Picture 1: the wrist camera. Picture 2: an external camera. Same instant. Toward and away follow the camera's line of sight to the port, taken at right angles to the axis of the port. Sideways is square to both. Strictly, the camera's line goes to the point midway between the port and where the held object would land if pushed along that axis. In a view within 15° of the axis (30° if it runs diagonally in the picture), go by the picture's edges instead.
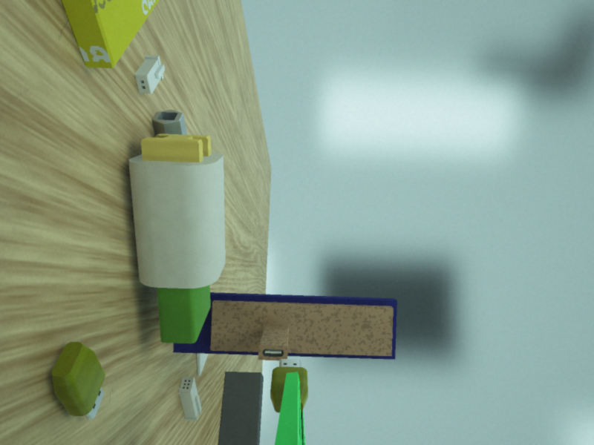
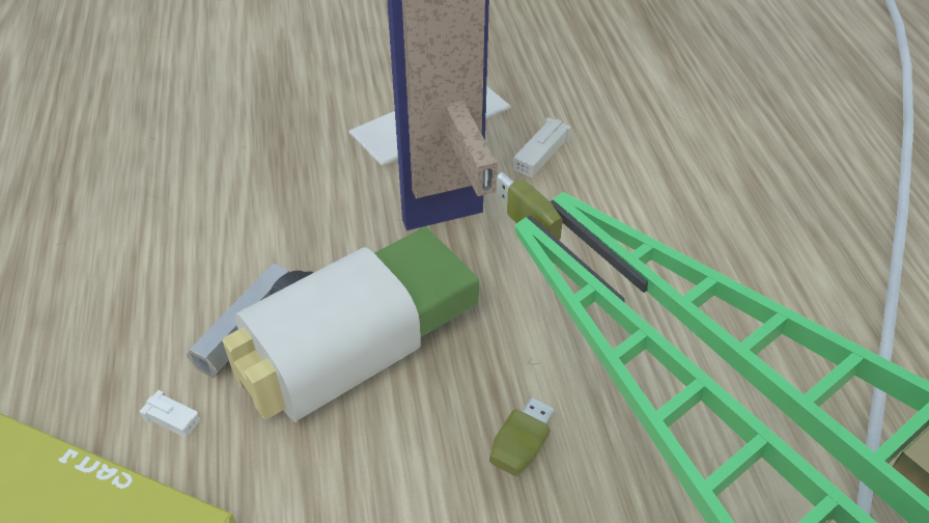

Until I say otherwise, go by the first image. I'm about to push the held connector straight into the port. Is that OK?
Not yet. Swing the held connector's rear end 18 deg toward the camera, pivoting on its tip. Move the held connector 7.1 mm left. Then push it straight in.
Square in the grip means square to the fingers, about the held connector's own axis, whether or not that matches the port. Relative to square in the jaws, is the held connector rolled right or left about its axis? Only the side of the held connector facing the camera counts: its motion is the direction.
right
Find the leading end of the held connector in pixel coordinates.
(290, 361)
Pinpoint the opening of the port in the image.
(273, 352)
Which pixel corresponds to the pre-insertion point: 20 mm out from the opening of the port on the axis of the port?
(270, 370)
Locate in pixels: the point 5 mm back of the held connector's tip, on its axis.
(289, 369)
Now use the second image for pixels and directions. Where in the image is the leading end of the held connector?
(499, 183)
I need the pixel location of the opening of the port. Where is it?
(487, 179)
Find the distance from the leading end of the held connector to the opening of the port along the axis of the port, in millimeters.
9.7 mm
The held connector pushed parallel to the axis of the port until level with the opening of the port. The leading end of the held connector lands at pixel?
(487, 161)
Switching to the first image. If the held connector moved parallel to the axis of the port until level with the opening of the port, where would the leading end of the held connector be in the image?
(290, 353)
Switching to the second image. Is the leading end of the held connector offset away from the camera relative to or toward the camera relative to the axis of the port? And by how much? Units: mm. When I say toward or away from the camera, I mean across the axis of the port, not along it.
toward, 6.6 mm
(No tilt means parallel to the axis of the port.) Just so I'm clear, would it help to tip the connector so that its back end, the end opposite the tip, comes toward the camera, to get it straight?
Yes
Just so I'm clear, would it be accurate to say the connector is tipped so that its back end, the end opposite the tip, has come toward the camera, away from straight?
No
